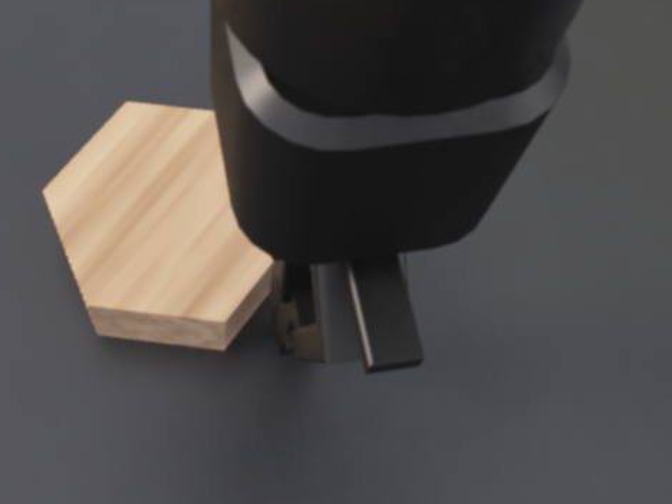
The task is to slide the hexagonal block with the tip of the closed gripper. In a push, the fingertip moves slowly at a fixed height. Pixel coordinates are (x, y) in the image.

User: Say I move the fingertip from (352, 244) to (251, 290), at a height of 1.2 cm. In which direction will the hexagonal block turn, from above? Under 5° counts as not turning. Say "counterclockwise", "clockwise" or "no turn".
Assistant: clockwise

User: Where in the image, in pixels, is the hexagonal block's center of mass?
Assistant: (174, 225)

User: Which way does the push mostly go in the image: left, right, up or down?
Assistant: left
